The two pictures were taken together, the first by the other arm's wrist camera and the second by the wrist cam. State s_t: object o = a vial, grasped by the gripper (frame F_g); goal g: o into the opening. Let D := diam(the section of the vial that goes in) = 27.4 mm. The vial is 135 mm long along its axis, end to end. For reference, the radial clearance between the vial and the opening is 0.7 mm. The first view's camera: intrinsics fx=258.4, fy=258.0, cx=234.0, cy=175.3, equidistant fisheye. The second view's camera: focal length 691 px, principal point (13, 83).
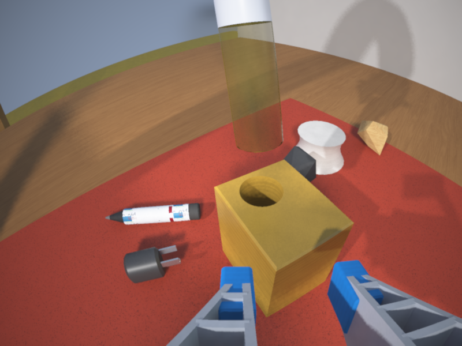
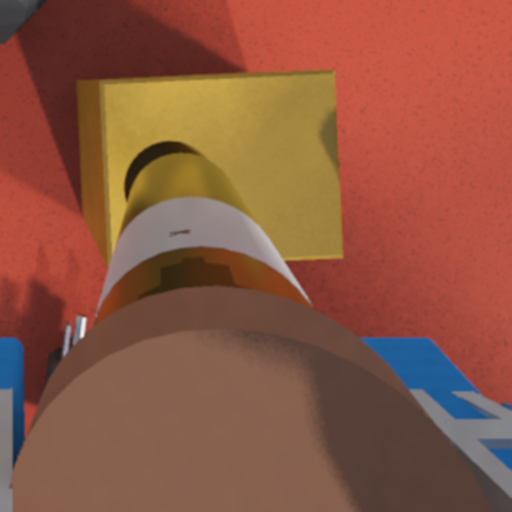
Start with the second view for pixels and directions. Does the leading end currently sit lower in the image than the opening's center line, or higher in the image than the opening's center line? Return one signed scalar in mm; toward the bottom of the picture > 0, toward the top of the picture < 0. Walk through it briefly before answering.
Leading end at (182, 205), opening at (170, 187)
Gap along the axis ≈ 34.0 mm
Pushed straight in, it lands at (155, 185)
Its miss has a component of 1.7 px toward the top of the picture
Scale that way ≈ 3.24 px/mm
Offset = 1.7 / 3.24 = 0.5 mm
Answer: -0.5
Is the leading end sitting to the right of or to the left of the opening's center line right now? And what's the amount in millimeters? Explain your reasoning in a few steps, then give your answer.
Leading end at (182, 205), opening at (170, 187)
Gap along the axis ≈ 34.0 mm
Pushed straight in, it lands at (155, 185)
Its miss has a component of 14.8 px to the left
Scale that way ≈ 3.25 px/mm
Offset = 14.8 / 3.25 = 4.6 mm
Answer: 4.6 mm left
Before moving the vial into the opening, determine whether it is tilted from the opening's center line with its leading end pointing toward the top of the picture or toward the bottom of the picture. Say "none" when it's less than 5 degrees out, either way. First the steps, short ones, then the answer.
Leading end at (182, 205)
50 mm back along its center line: (190, 254)
If it were straight, that would be at (248, 254)
The difference has a component of 1.7 px toward the bottom of the picture
At about 5.33 px/mm, that's 1.7 / 5.33 = 0.3 mm
Its back end leans asin(0.3 / 50) = 0° that way
Answer: none
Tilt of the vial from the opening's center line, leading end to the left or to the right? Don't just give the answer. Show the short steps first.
Leading end at (182, 205)
50 mm back along its center line: (190, 254)
If it were straight, that would be at (248, 254)
The difference has a component of 56.2 px to the left
At about 5.34 px/mm, that's 56.2 / 5.34 = 10.5 mm
Its back end leans asin(10.5 / 50) = 12° that way, so its leading end points to the right
Answer: right
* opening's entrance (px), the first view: (261, 190)
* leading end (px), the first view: (259, 143)
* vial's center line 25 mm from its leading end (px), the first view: (255, 101)
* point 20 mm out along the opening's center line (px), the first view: (262, 166)
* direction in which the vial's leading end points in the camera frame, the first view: [0.14, 0.86, 0.50]
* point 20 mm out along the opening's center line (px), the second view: (186, 198)
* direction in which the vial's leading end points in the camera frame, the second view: [0.21, -0.01, 0.98]
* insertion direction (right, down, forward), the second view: [0.00, 0.00, 1.00]
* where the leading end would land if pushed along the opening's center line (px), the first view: (258, 186)
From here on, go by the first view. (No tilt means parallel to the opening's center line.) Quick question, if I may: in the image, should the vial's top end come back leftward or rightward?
It should come back 7° rightward.
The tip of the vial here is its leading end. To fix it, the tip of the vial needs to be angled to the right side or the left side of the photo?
It needs to be angled to the left side.
